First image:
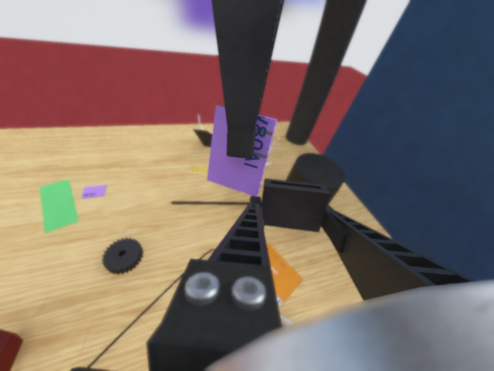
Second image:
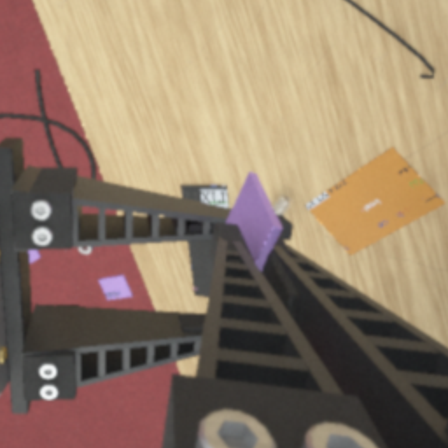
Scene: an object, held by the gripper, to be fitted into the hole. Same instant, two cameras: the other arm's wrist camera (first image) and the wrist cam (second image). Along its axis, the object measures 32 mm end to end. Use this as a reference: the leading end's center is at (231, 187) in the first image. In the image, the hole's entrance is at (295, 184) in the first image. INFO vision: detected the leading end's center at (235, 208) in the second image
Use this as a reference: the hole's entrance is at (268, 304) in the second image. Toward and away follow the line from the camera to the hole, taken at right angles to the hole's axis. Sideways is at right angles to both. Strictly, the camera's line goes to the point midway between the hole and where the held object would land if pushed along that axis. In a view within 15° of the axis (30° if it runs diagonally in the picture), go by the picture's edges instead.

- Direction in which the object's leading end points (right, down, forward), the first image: [-0.19, 0.89, 0.42]
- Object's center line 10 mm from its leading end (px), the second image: (240, 225)
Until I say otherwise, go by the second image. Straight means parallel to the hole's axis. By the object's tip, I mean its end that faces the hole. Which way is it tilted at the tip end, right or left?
right
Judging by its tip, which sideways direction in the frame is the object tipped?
Right
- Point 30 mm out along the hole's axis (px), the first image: (307, 123)
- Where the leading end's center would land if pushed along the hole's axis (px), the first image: (231, 191)
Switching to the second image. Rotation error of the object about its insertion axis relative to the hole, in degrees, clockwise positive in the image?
+12
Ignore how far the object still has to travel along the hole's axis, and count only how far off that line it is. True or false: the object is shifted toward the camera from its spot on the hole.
True
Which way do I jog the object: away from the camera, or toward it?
away
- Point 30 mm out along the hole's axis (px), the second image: (296, 369)
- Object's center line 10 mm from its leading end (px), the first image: (235, 166)
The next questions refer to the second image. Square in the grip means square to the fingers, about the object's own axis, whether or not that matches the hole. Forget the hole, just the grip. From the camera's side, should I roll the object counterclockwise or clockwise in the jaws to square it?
counterclockwise
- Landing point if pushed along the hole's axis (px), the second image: (234, 207)
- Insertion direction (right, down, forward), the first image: [-0.07, 0.91, 0.41]
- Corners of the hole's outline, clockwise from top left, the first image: (270, 181), (320, 186), (321, 189), (270, 183)
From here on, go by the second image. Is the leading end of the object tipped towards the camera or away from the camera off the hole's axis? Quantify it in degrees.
6 degrees towards
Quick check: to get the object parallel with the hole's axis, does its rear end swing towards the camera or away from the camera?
Towards
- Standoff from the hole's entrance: 2 mm
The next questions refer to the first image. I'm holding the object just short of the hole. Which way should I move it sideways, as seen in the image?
Right.
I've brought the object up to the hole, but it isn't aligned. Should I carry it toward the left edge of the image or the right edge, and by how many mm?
The right edge, 30 mm
